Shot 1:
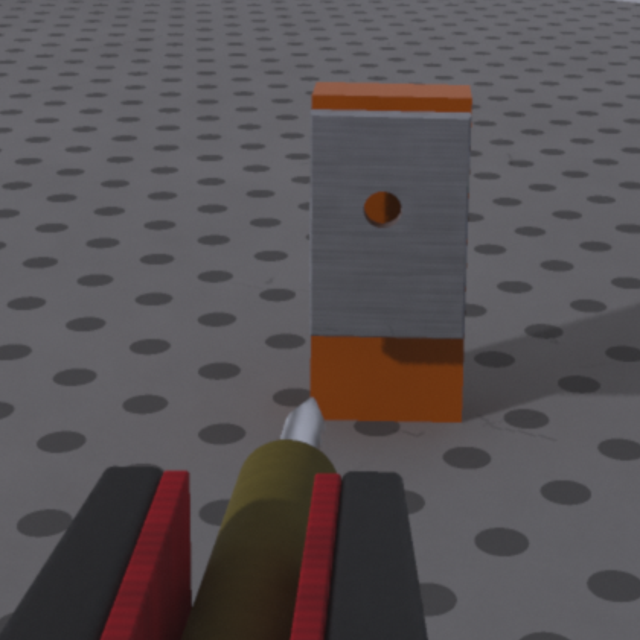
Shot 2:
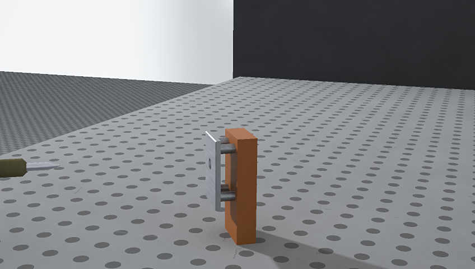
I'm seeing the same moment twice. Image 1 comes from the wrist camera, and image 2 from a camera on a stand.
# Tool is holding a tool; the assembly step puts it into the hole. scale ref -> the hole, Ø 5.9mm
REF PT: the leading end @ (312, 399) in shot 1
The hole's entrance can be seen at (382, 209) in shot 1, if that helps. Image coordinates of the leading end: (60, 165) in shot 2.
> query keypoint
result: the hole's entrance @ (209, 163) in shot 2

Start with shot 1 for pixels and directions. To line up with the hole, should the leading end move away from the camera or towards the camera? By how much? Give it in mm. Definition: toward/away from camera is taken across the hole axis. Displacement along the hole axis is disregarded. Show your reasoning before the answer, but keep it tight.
Shot 1: leading end at (312, 399), hole at (382, 209)
Shot 2: leading end at (60, 165), hole at (209, 163)
Let g be the gap along the axis, d the offset away from shot 1's camera, and s the offset to the right in shot 1
s ≈ -5.5 mm
In shot 1 it looks 19.5 mm out along the axis: 0.29 g + 0.96 d + 0.04 s = 19.5
In shot 2 it looks 73.9 mm out along the axis: 0.98 g + 0.08 d - 0.19 s = 73.9
Solving: g = 74.5 mm, d = -2.0 mm
Answer: Away, 2.0 mm
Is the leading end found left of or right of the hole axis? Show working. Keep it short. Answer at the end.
Leading end at (312, 399), hole at (382, 209)
Gap along the axis ≈ 74.6 mm
Pushed straight in, it lands at (348, 193)
Its miss has a component of 36.1 px left
Scale that way ≈ 6.5 px/mm
Offset = 36.1 / 6.5 = 5.6 mm
Answer: Left
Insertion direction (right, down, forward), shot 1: [0.00, -0.22, 0.97]
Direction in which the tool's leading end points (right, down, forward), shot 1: [0.04, -0.22, 0.97]
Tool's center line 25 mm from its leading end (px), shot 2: (6, 168)
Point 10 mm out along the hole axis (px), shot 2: (190, 165)
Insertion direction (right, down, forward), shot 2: [0.97, -0.05, 0.25]
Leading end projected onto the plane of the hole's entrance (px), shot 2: (207, 156)
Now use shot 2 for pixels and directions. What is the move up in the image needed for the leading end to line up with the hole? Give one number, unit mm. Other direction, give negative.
-3.9
